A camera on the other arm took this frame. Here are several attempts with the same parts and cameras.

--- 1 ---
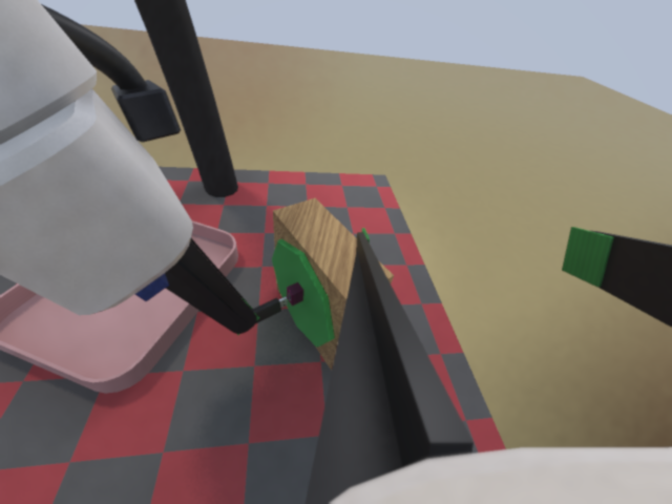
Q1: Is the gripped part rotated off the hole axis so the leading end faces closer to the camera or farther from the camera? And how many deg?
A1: 2.5 deg farther
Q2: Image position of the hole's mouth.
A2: (289, 296)
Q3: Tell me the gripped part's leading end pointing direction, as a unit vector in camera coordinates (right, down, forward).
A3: [0.79, -0.34, 0.51]
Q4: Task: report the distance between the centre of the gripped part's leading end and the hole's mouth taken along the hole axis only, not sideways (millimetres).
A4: 2

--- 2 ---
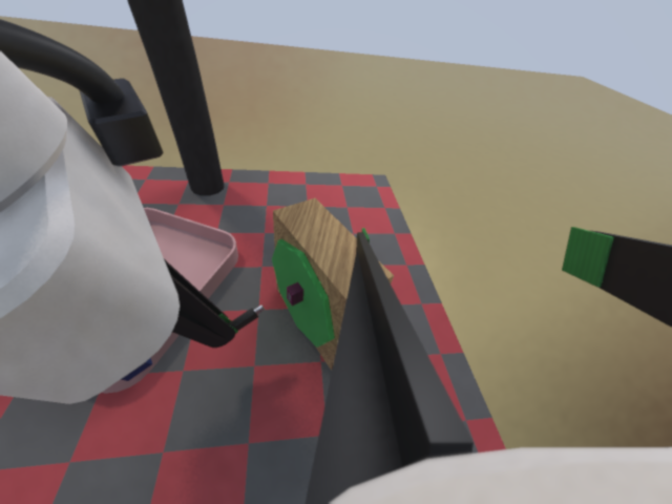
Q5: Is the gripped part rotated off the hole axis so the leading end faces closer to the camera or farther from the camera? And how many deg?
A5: 13.7 deg closer
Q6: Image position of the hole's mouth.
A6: (289, 296)
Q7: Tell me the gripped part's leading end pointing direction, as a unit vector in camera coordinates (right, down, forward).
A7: [0.81, -0.53, 0.25]
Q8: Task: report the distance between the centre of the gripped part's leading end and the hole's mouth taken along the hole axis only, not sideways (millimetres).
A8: 21

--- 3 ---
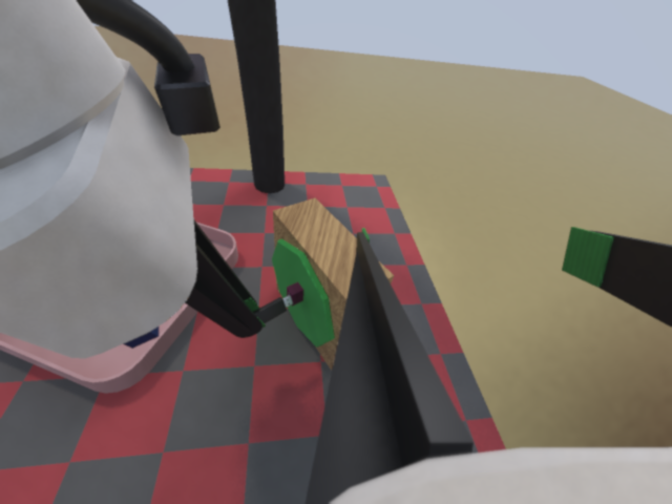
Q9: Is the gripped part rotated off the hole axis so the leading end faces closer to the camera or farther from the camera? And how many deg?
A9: 1.7 deg farther
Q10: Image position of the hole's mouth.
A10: (289, 296)
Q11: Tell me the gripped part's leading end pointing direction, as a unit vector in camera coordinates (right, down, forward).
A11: [0.77, -0.39, 0.50]
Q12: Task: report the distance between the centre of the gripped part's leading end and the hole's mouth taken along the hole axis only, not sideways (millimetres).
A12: 0

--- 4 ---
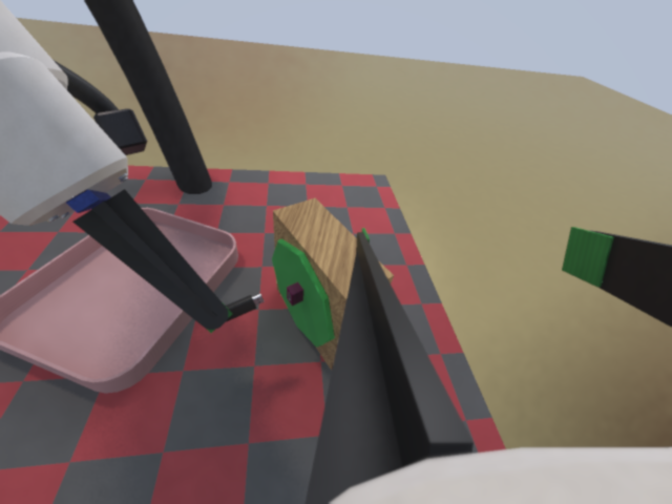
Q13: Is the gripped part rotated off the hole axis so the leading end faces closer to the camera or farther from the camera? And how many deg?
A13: 13.6 deg closer
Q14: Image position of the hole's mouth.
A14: (289, 296)
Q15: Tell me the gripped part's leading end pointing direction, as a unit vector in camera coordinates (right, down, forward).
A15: [0.89, -0.38, 0.25]
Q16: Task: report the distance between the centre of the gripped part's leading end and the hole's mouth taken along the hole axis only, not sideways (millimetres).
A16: 20

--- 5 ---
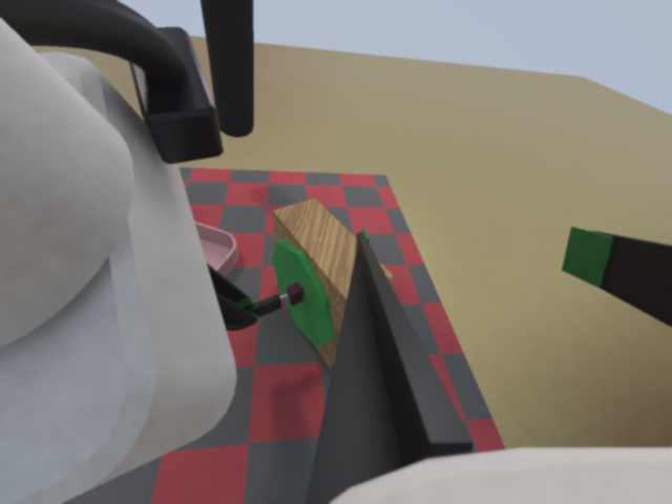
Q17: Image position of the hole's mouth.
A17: (289, 296)
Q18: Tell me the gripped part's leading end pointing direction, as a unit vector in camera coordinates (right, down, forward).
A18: [0.83, -0.30, 0.47]
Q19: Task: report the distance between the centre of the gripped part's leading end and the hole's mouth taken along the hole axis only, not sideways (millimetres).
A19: 2

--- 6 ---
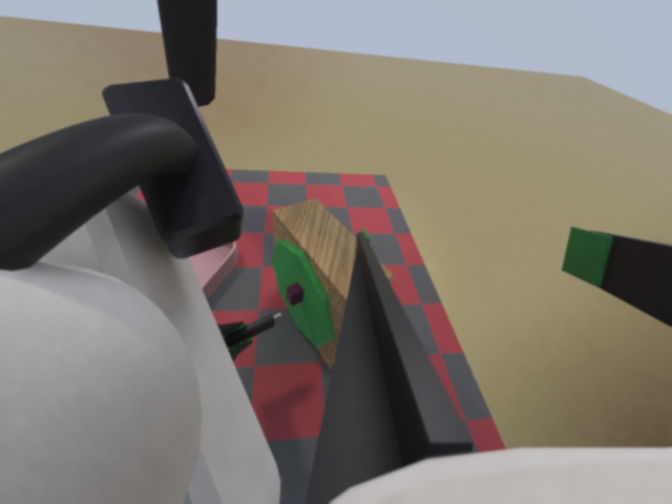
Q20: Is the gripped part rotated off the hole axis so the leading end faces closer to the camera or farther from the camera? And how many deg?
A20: 0.0 deg
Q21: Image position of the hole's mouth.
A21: (289, 296)
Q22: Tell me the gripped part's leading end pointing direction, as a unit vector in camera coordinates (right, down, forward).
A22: [0.82, -0.34, 0.47]
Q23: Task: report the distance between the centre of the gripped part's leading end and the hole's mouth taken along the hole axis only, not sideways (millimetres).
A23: 13

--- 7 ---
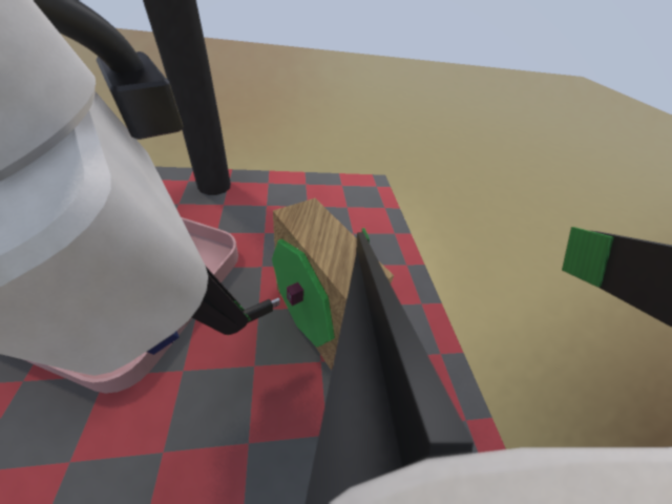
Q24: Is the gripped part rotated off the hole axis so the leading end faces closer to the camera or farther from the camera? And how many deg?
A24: 0.0 deg
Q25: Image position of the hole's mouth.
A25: (289, 296)
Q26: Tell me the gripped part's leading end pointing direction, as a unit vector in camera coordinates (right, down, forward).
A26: [0.82, -0.34, 0.47]
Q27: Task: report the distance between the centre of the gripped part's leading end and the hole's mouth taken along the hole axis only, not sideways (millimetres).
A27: 9

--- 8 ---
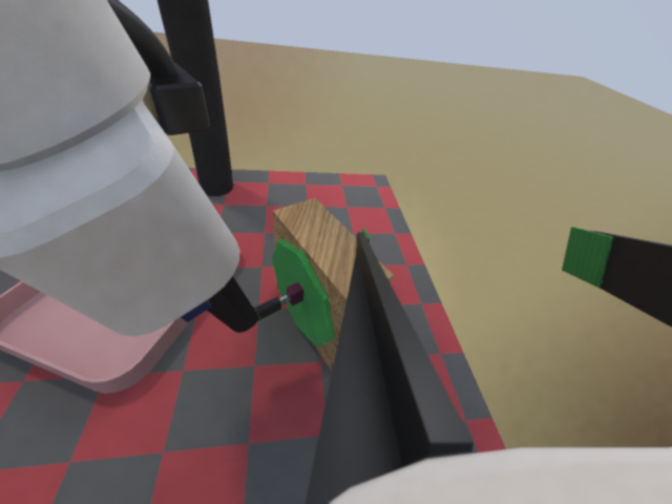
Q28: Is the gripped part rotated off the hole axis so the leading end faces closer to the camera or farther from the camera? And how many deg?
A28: 3.4 deg closer
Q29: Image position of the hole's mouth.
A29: (289, 296)
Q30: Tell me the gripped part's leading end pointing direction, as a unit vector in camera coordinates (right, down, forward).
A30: [0.82, -0.38, 0.42]
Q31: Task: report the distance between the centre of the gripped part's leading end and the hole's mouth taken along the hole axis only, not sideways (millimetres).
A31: 2
